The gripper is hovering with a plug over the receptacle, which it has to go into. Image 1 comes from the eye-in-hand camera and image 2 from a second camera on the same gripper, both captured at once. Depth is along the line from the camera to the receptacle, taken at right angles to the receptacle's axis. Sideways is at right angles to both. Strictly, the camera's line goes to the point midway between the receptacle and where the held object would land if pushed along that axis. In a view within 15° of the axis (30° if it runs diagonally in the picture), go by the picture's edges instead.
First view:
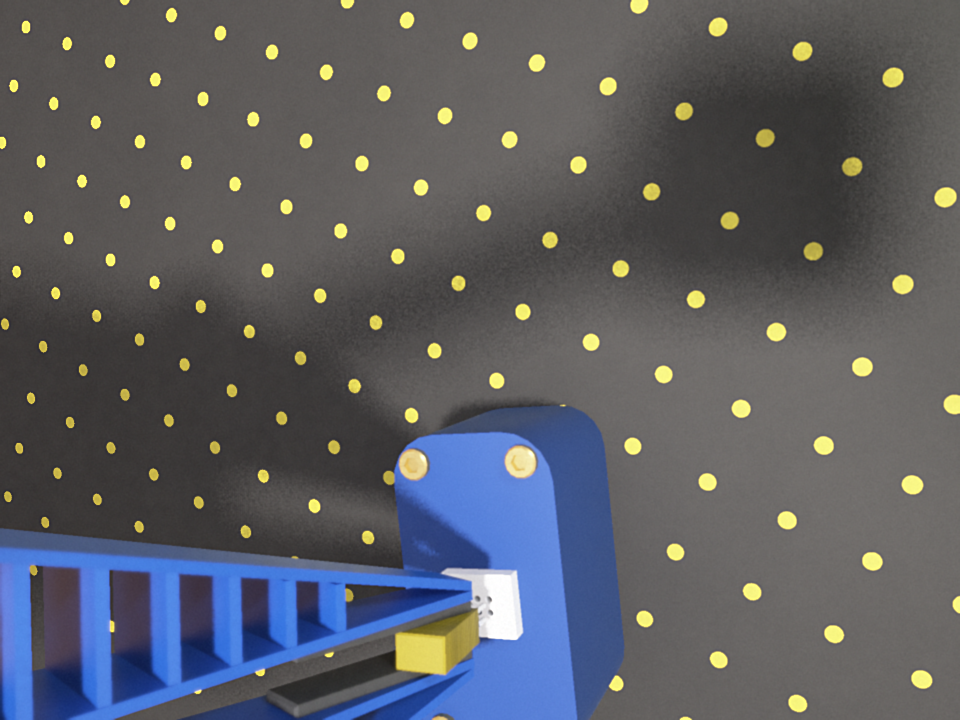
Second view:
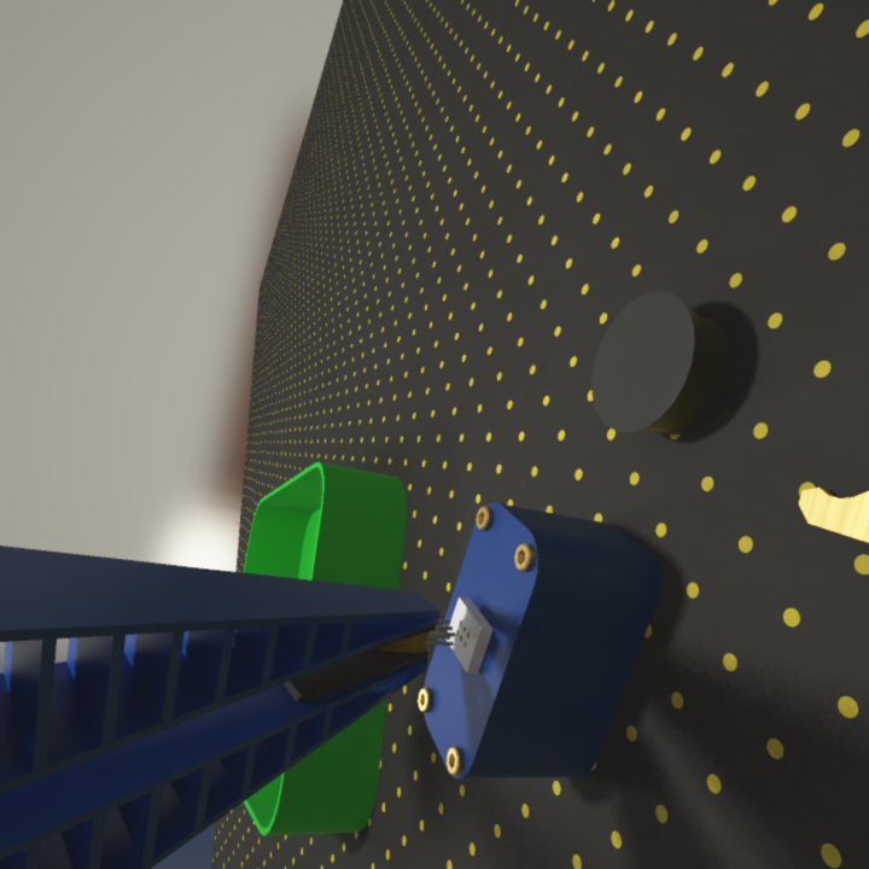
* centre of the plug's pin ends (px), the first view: [470, 611]
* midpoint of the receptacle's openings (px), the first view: [477, 605]
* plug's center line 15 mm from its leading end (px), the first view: [440, 636]
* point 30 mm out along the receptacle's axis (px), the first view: [401, 673]
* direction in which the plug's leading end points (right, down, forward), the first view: [0.34, 0.00, 0.94]
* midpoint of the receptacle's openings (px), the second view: [462, 633]
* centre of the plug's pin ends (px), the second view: [451, 632]
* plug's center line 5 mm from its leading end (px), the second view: [431, 631]
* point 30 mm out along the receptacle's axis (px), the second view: [347, 623]
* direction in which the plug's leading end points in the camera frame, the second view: [0.95, 0.14, 0.29]
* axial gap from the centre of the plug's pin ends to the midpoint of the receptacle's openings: 3.2 mm
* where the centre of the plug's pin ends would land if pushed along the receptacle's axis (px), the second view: [462, 633]
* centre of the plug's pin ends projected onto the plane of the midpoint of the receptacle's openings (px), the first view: [477, 605]

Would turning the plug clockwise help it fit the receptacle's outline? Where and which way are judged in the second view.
No.

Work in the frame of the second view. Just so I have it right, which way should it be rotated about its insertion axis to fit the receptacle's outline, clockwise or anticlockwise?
Anticlockwise

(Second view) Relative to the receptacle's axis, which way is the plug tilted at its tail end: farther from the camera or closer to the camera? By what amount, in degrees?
7° farther

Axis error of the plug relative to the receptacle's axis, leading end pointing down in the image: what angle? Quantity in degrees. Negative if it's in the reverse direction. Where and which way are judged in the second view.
-2

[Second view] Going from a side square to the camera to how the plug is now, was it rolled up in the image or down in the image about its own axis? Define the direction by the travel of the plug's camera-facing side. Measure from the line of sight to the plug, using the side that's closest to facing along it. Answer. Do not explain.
down

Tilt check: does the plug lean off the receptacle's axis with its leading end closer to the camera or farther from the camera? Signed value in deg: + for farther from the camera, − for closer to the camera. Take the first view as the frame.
+7

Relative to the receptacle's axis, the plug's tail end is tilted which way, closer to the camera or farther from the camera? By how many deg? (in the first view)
7° closer

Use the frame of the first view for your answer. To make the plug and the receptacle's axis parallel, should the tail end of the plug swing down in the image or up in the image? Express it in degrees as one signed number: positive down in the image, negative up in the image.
+1
